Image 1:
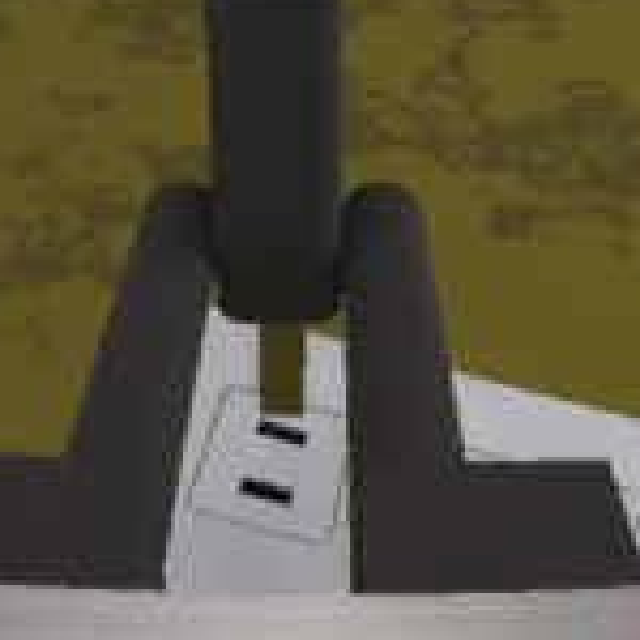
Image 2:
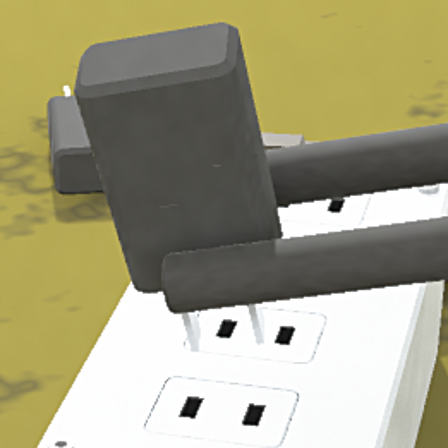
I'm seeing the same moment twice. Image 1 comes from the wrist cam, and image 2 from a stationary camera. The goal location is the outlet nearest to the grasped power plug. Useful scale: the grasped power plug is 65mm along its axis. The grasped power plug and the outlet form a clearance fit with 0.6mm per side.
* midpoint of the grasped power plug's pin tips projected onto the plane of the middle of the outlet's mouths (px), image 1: [262, 465]
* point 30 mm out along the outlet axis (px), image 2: [224, 277]
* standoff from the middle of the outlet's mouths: 18 mm
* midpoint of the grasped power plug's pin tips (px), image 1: [284, 389]
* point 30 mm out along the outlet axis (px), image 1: [313, 325]
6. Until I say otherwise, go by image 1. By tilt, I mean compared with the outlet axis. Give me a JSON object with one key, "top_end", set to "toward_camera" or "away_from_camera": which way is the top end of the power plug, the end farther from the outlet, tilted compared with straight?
{"top_end": "away_from_camera"}
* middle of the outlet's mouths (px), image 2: [222, 411]
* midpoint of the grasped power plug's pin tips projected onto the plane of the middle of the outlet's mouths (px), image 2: [227, 416]
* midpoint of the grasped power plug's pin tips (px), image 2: [229, 338]
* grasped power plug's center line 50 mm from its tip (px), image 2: [173, 125]
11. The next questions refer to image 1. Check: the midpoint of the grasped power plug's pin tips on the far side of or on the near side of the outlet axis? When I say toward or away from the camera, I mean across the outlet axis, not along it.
near side
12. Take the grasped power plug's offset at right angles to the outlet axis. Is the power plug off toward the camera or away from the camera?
toward the camera
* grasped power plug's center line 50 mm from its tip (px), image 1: [279, 58]
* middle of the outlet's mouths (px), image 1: [274, 461]
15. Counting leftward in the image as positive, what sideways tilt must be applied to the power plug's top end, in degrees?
-13°
